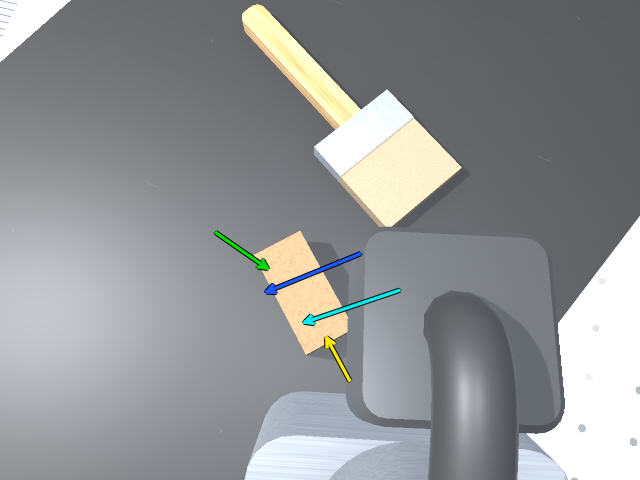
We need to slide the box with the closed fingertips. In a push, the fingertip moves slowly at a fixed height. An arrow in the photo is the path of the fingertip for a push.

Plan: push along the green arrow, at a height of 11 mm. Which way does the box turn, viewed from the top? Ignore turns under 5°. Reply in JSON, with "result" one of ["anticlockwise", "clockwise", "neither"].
{"result": "neither"}

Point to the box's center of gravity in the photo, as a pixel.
[303, 294]
